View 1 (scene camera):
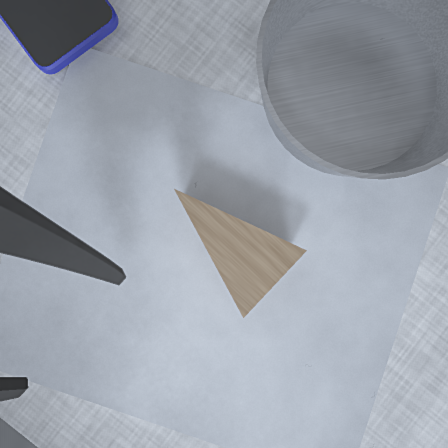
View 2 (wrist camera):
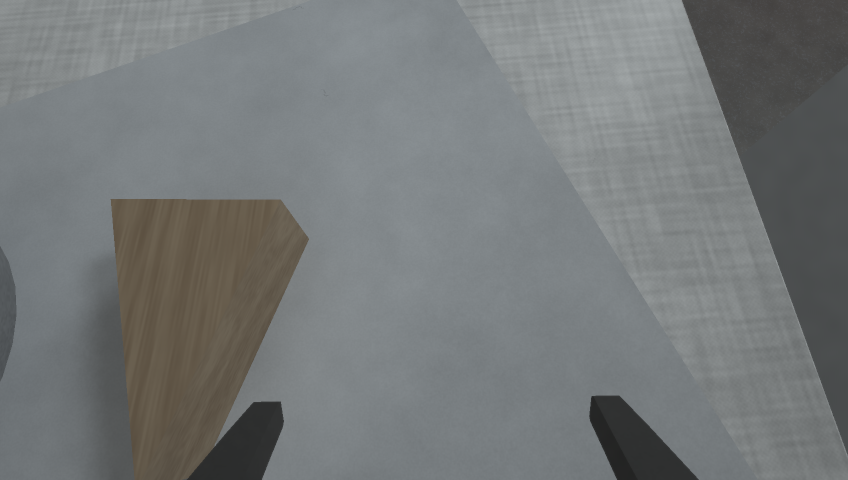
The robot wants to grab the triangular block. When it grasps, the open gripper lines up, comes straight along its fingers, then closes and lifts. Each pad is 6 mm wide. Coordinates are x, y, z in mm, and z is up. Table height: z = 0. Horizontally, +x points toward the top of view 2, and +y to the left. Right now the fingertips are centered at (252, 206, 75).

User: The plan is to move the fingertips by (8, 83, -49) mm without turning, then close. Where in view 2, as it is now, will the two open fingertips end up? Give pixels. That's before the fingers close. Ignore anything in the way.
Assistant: (72, 385) and (273, 381)

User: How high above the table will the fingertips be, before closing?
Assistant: 26 mm

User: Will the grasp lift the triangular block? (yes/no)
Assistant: yes
